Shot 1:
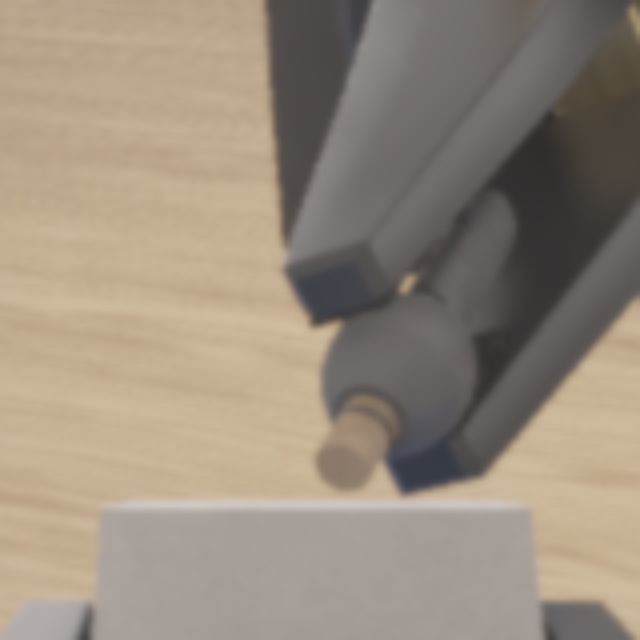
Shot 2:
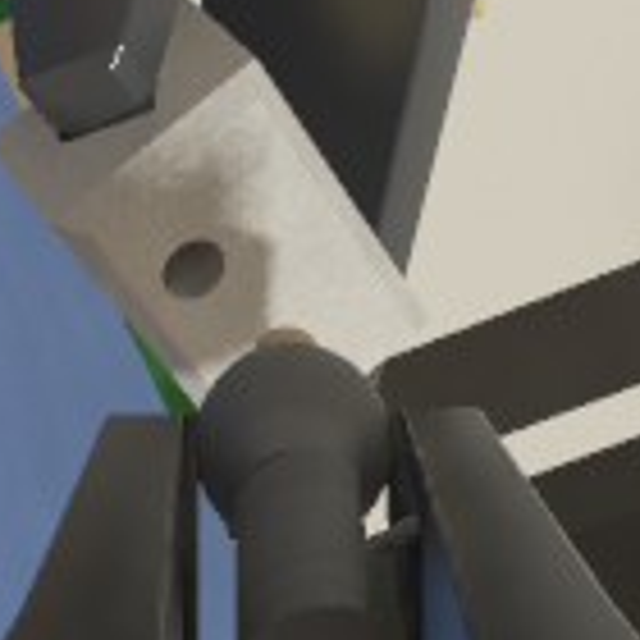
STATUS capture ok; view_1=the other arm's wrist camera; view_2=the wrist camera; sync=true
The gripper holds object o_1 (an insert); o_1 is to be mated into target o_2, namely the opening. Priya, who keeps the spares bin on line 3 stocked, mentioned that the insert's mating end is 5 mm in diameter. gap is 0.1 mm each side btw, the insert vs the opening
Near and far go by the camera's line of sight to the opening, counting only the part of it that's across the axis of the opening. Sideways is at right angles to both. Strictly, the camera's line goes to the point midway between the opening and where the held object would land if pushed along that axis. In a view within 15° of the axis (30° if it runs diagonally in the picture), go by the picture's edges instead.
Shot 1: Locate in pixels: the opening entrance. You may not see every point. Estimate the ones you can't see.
[379, 587]
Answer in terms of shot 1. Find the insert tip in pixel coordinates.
[341, 468]
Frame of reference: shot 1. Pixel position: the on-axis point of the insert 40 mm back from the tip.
[476, 242]
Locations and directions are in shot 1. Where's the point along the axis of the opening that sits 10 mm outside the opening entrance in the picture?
[376, 487]
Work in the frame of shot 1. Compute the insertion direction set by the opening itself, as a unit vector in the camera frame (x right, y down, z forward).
[0.00, 0.83, -0.55]
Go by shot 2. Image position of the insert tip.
[286, 356]
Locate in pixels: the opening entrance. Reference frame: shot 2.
[194, 270]
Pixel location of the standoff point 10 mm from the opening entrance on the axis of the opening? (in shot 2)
[250, 333]
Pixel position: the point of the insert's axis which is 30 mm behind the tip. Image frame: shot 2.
[300, 550]
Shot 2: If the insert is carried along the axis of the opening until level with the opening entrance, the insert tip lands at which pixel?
[222, 284]
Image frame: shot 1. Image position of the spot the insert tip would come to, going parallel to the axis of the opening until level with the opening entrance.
[344, 580]
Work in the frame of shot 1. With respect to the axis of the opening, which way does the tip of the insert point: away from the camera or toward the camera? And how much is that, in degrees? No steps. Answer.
toward, 18 deg
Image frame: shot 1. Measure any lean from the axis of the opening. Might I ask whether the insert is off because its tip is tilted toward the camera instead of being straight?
Yes
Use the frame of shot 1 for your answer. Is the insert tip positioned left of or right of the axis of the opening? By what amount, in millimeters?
left, 2.8 mm
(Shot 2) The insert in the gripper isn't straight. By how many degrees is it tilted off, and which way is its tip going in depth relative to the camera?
23°, tip away from the camera
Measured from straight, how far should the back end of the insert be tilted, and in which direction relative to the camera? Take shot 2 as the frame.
23°, away from the camera
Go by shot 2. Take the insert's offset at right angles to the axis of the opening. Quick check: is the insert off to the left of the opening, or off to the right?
It's off to the right.
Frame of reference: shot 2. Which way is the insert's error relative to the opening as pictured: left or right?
Right
